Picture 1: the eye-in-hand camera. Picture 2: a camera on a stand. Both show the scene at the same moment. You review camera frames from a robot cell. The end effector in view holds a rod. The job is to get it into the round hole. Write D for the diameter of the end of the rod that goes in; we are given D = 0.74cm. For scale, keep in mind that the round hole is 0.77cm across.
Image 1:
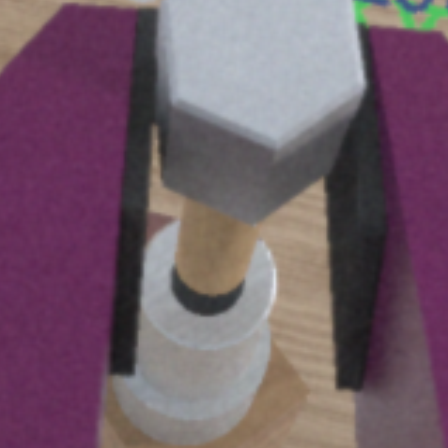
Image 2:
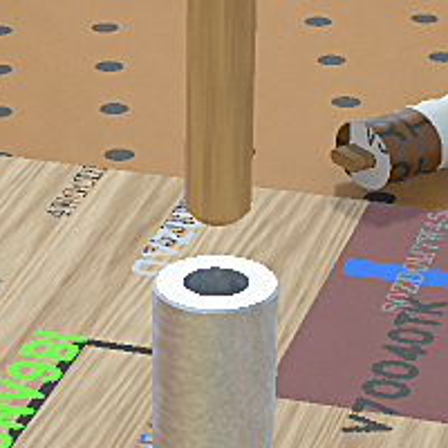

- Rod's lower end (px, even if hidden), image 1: x=211, y=261
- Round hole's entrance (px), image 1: x=207, y=279
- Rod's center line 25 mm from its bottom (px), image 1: x=227, y=192
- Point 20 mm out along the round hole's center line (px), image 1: x=218, y=230
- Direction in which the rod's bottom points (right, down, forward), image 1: [-0.07, 0.39, 0.92]
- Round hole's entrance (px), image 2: x=216, y=281
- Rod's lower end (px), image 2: x=217, y=216
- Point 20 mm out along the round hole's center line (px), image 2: x=219, y=116
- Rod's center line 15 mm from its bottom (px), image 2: x=220, y=89
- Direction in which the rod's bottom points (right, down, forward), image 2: [0.03, 0.84, 0.54]
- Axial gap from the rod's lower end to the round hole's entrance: 8.1 mm
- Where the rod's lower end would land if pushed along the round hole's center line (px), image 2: x=216, y=281
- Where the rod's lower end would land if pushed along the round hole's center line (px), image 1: x=207, y=279
